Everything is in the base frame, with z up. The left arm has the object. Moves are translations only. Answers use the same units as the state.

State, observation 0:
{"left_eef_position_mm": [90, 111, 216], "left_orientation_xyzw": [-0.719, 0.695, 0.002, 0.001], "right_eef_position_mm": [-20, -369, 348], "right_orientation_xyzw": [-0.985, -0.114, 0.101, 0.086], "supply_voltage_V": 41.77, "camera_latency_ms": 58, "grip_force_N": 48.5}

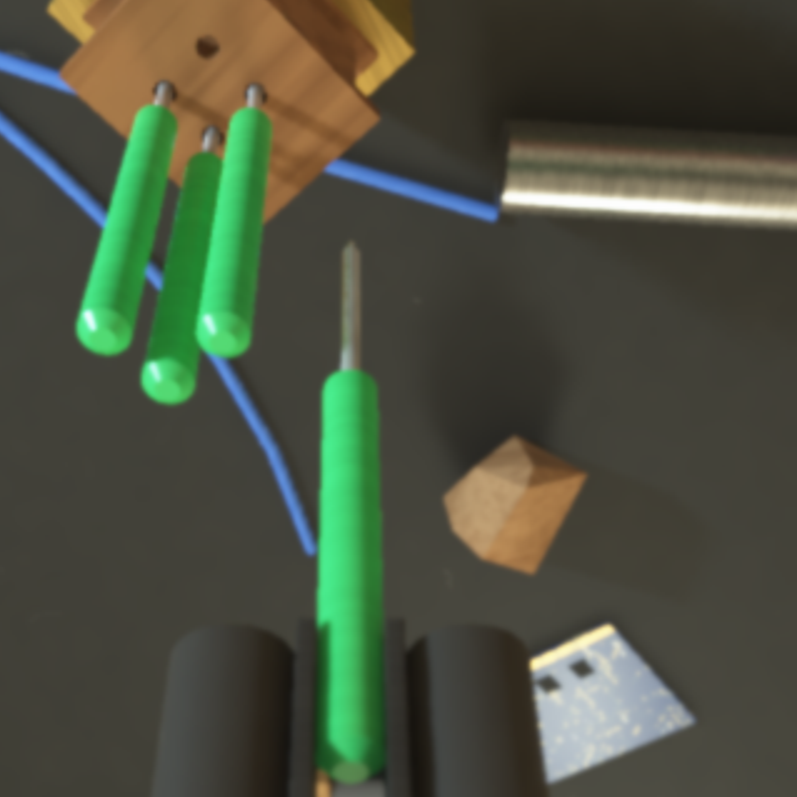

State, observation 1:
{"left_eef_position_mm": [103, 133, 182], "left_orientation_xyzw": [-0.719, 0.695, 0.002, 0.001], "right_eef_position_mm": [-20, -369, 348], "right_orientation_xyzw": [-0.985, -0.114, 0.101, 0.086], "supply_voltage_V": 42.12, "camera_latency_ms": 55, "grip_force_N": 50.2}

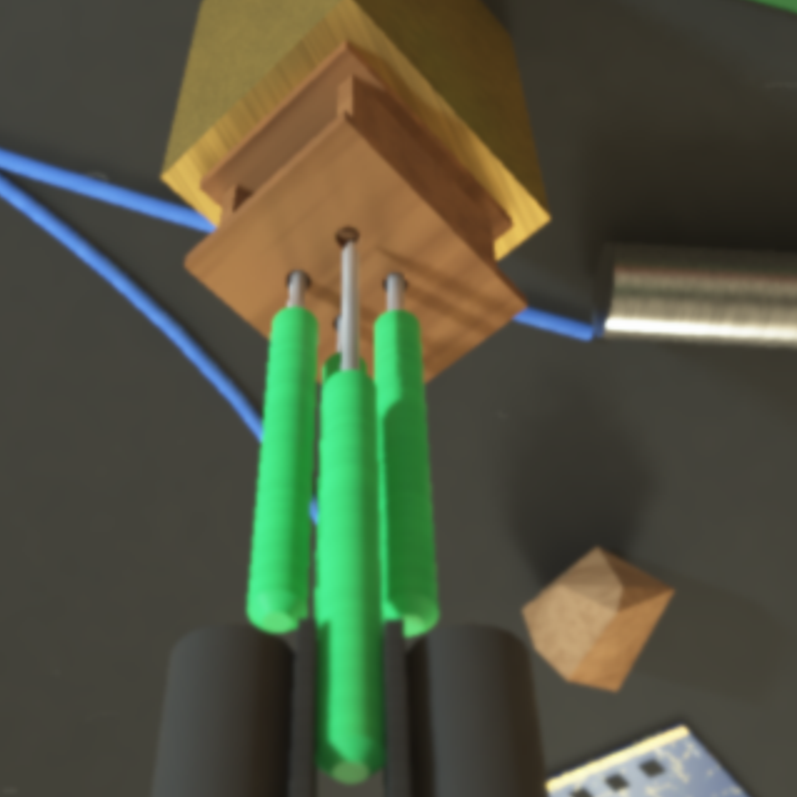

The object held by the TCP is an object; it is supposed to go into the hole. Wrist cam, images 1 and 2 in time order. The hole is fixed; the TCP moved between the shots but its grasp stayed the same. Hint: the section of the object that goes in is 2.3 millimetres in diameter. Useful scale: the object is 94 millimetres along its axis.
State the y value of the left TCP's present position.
133
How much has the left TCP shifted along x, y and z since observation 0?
[13, 22, -34]
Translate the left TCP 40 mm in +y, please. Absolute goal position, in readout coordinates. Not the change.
[103, 173, 182]
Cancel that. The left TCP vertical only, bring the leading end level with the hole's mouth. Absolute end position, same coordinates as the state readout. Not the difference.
[103, 133, 180]
